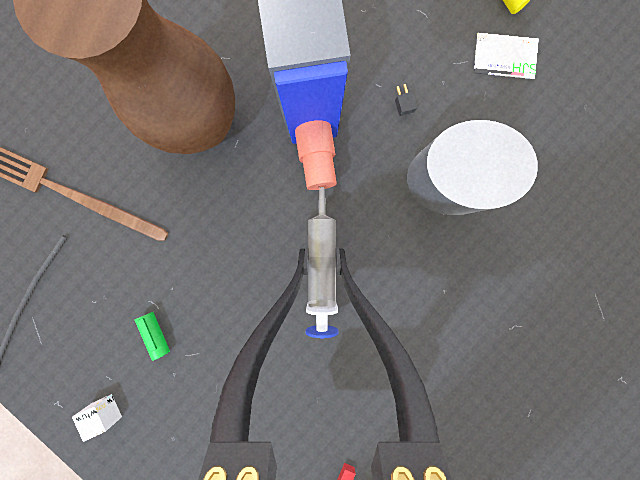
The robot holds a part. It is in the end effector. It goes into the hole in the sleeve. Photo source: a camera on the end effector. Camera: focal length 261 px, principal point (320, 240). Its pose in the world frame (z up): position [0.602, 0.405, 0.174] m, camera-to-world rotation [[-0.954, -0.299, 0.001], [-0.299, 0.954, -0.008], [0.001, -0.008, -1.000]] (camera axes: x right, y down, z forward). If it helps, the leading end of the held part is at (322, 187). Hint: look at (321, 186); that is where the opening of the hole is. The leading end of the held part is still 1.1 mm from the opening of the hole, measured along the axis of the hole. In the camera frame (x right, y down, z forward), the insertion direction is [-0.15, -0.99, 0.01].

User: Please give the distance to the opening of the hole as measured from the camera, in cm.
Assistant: 16.7 cm

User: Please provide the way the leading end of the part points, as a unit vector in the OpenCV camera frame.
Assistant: [0.00, -1.00, 0.02]

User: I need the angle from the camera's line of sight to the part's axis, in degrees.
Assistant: 77 deg

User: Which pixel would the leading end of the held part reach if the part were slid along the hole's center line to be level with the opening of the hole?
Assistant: (321, 186)

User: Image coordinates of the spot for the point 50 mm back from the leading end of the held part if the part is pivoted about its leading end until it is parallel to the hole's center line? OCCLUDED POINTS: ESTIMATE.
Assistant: (334, 267)

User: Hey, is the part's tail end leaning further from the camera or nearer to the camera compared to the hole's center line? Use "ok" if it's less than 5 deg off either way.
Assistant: ok

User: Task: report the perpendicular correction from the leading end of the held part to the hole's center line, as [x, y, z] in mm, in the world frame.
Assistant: [-0.1, 0.0, -1.0]

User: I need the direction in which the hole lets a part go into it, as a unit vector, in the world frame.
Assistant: [0.44, -0.90, 0.00]

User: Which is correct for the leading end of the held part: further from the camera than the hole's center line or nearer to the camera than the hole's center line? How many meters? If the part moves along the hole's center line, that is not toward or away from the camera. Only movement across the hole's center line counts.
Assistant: Unclear from this view: probably between 0.0110 m nearer and 0.0020 m further. I'd look again from closer, or from another side.

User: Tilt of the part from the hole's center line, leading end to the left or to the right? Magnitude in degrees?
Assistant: Right, 9 deg

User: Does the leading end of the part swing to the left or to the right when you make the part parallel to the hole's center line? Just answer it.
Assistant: Left

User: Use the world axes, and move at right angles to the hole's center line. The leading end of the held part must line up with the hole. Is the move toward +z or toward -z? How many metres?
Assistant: Hard to tell from this view: probably between 0.0120 m -z and 0.0010 m +z. A closer look or another angle would help.

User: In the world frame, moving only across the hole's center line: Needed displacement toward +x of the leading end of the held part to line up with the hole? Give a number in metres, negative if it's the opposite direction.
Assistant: -0.0001

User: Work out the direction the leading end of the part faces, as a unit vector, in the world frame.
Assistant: [0.30, -0.95, -0.02]
